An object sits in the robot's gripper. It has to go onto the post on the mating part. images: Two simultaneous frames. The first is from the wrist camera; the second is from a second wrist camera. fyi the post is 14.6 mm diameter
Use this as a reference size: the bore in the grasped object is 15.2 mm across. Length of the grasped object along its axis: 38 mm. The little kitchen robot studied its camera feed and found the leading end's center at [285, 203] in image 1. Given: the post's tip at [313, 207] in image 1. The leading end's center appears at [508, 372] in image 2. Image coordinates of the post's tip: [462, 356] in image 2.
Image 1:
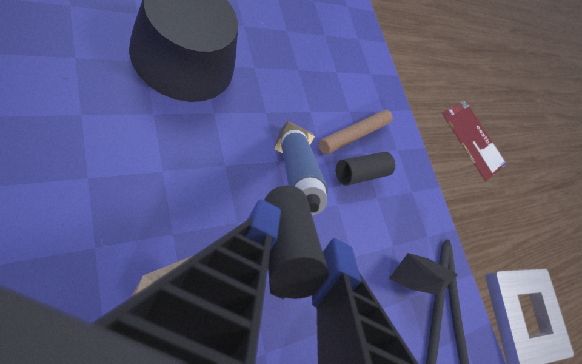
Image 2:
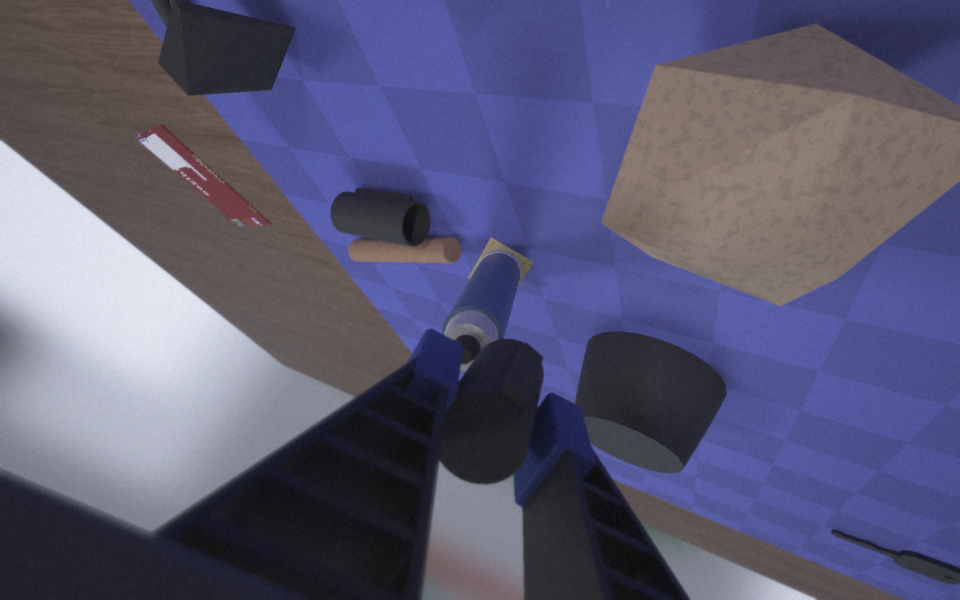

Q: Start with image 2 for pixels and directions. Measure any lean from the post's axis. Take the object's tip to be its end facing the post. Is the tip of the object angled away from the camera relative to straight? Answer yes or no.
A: yes

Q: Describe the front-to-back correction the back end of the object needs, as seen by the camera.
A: Leaning away from the camera

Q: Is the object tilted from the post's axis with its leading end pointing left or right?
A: right

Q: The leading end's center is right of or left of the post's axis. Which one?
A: right

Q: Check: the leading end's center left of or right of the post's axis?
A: right
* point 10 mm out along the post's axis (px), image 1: [317, 220]
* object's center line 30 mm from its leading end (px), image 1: [296, 258]
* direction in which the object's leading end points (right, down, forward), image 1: [-0.13, -0.52, 0.84]
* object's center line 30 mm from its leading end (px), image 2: [487, 420]
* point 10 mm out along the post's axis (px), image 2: [455, 373]
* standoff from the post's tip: 1.3 mm
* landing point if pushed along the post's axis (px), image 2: [508, 370]
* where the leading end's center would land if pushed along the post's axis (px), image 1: [285, 202]

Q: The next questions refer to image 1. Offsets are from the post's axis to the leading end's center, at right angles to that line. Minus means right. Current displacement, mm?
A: 10.5 mm

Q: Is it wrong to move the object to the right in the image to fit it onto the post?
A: No
